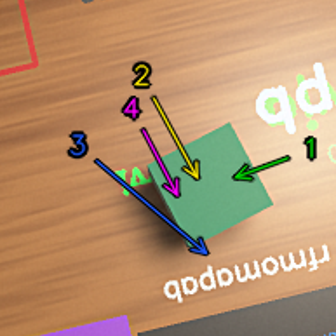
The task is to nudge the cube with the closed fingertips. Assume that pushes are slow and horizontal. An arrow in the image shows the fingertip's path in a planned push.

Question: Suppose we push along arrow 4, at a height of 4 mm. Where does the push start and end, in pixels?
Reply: From [143, 130] to [177, 194]

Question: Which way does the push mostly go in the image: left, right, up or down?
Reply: down

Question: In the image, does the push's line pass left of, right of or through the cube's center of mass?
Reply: Left of it

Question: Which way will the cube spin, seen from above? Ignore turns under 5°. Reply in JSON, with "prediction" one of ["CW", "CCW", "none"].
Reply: {"prediction": "CCW"}
